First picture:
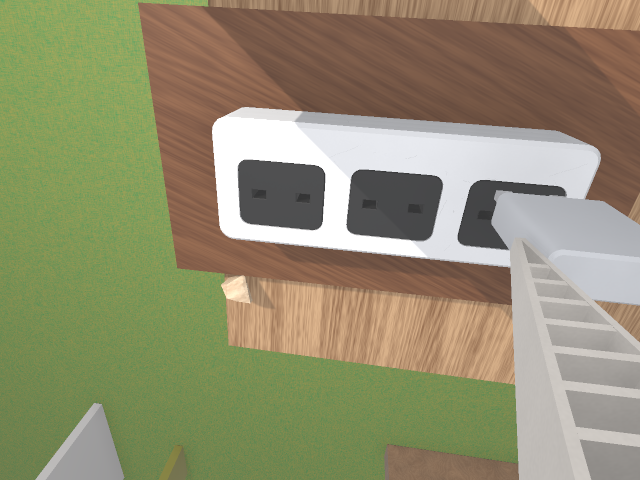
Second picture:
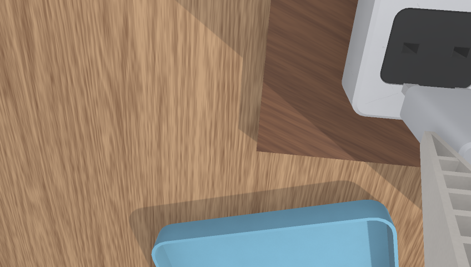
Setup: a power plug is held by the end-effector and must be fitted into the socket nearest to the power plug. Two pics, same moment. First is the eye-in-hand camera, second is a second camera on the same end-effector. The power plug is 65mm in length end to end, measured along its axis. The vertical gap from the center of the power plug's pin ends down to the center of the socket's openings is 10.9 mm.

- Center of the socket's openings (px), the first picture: (509, 217)
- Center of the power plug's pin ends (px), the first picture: (528, 197)
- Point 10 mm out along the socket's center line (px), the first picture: (517, 226)
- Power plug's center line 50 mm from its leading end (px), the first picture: (590, 254)
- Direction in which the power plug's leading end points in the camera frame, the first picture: [0.12, -0.46, 0.88]
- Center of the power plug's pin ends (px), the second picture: (434, 89)
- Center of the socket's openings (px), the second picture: (435, 50)
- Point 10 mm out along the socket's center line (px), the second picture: (445, 56)
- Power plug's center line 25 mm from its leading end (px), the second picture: (461, 113)
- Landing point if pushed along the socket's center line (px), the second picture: (425, 81)
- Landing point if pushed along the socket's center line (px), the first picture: (519, 188)

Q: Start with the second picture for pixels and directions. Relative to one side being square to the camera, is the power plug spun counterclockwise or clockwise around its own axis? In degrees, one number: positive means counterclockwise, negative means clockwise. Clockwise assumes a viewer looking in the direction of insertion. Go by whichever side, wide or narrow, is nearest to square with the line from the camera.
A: +34

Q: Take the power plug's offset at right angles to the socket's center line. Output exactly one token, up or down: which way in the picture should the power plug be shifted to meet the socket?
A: up

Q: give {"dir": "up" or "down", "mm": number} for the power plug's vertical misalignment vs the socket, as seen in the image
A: {"dir": "down", "mm": 14.5}

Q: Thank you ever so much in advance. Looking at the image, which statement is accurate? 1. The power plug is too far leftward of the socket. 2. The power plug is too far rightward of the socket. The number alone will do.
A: 1

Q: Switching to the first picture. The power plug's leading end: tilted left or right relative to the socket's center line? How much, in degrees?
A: 0°
